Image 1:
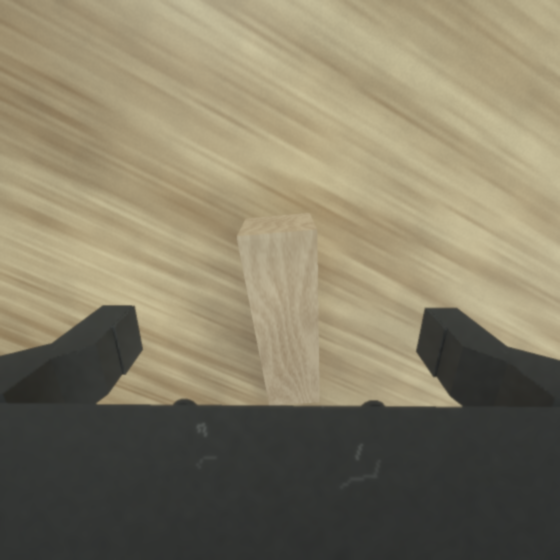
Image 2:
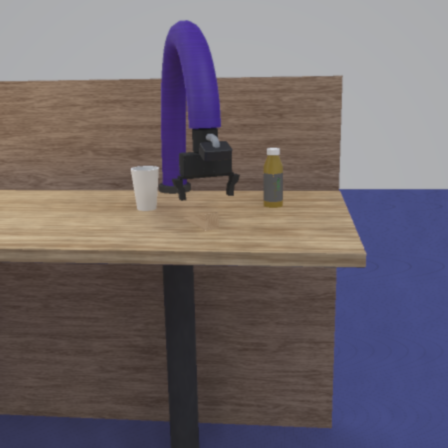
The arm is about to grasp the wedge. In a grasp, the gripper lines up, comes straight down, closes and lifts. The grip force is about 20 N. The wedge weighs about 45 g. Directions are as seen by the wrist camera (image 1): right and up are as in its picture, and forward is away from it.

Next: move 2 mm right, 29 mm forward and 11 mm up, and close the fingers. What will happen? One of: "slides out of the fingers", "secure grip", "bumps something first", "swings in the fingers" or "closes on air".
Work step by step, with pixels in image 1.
Open fingertips: (173, 293) and (395, 294)
Their height above the table: 35 mm
Way in: clear.
Between the pads: nothing. They close 3 mm short of it.
Answer: closes on air
